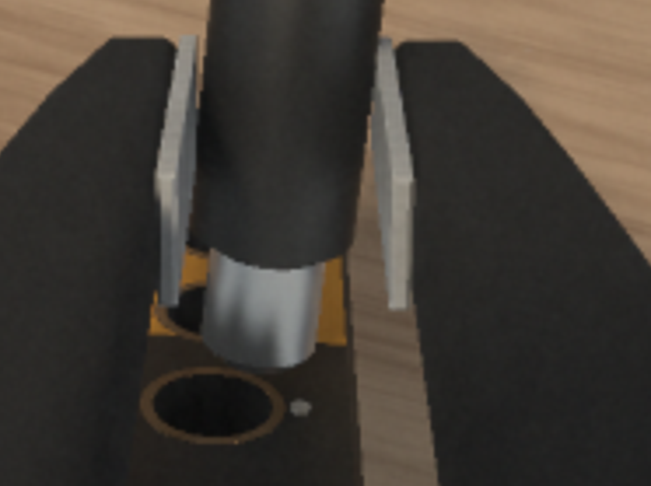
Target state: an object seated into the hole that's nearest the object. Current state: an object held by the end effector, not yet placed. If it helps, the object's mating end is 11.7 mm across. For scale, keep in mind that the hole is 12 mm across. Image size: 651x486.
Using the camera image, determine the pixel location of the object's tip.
(256, 353)
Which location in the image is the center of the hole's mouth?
(212, 404)
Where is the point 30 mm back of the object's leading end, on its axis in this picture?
(288, 77)
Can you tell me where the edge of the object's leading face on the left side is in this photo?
(216, 349)
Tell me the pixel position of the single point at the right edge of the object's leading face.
(296, 357)
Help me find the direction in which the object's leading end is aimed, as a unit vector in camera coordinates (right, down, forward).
[-0.10, 0.97, 0.23]
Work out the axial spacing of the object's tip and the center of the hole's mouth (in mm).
3 mm
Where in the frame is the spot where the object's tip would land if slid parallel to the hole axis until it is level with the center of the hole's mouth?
(255, 381)
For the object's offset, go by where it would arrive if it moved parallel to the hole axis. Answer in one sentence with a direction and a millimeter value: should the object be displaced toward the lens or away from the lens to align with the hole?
It should be displaced 5 mm toward the lens.
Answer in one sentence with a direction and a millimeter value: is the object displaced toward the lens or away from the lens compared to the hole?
It is displaced 5 mm away from the lens.
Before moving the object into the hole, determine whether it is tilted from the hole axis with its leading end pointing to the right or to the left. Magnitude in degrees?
left, 3°
